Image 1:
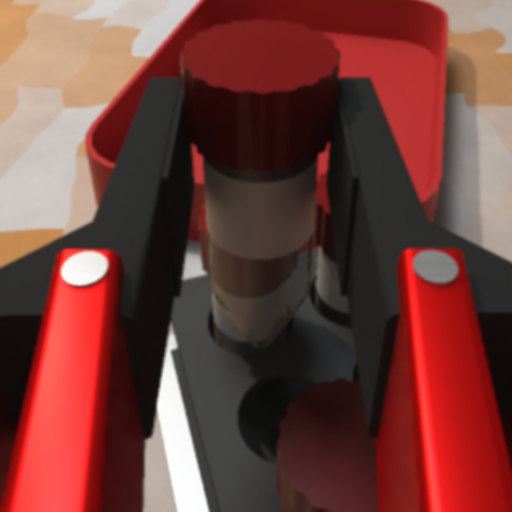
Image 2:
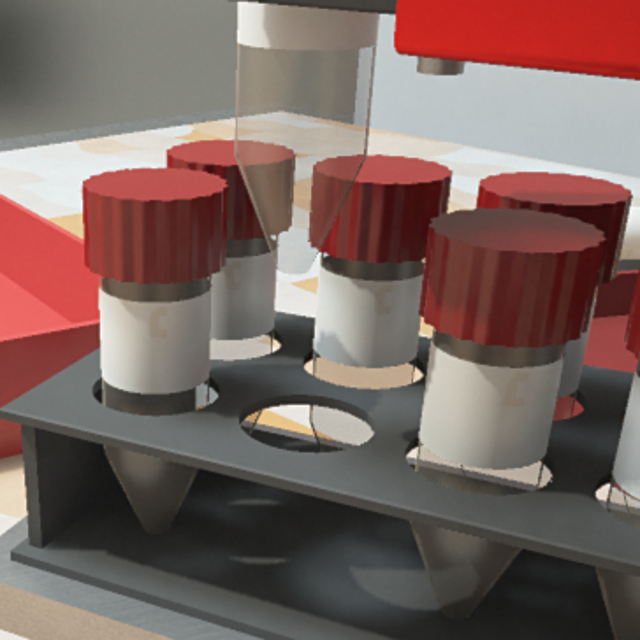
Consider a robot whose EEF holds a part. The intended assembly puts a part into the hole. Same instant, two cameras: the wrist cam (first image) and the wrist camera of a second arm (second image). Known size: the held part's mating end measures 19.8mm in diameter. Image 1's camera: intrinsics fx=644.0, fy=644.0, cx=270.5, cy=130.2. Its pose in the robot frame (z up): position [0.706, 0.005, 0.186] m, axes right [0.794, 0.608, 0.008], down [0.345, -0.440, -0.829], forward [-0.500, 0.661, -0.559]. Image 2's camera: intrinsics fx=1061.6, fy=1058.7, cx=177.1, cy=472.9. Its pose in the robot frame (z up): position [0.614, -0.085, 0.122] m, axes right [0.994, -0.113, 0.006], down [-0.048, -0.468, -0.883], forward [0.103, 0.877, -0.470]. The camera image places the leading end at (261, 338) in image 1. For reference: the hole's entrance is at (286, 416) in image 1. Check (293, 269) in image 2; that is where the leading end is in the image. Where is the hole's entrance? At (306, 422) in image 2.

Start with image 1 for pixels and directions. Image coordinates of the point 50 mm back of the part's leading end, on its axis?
(260, 148)
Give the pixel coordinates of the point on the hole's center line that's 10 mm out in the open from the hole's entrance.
(287, 391)
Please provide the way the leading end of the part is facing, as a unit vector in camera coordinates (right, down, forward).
[-0.01, 0.83, 0.56]
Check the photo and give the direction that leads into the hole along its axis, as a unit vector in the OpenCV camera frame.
[-0.01, 0.83, 0.56]
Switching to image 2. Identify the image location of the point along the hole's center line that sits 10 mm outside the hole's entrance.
(310, 369)
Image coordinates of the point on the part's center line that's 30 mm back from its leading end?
(305, 68)
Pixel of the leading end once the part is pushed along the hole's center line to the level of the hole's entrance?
(283, 432)
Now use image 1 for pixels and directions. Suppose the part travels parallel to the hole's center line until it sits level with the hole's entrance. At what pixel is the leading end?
(261, 416)
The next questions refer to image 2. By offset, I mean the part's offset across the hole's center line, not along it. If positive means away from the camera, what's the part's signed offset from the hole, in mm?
-4.8 mm
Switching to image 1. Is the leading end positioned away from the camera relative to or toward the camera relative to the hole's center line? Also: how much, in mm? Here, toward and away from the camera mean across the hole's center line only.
Toward, 0.1 mm
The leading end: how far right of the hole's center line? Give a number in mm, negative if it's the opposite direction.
-6.1
